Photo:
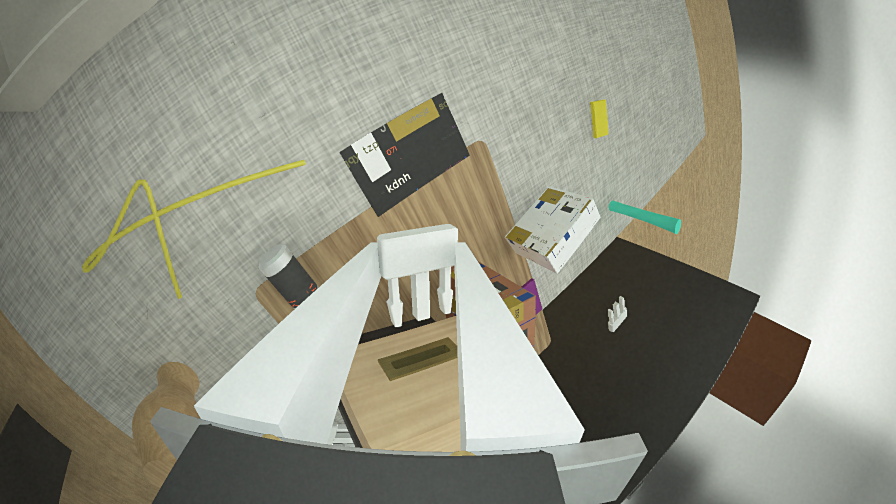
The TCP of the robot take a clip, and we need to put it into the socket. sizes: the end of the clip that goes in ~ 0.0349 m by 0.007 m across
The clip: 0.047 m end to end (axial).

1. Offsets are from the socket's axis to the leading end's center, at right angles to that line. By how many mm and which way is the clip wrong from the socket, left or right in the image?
1.1 mm right
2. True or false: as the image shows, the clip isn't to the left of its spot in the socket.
True
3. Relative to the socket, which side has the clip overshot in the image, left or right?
Right
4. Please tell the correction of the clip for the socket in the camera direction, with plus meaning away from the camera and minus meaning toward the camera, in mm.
+2.3 mm
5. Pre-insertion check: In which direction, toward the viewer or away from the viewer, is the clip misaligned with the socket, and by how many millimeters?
Toward the viewer, 2.3 mm
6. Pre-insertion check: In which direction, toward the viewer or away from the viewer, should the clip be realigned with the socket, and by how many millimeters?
Away from the viewer, 2.3 mm
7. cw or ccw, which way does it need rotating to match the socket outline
ccw
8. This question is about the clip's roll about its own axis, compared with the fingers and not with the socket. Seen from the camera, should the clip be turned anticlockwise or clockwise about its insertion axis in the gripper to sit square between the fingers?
Clockwise
